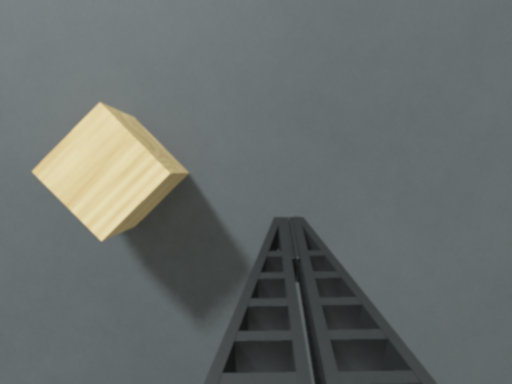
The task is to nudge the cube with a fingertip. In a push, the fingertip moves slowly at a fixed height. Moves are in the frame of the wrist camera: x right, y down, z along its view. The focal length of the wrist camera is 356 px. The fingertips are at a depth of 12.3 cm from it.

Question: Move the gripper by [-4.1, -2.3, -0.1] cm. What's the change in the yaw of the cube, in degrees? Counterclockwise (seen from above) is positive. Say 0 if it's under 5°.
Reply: 18
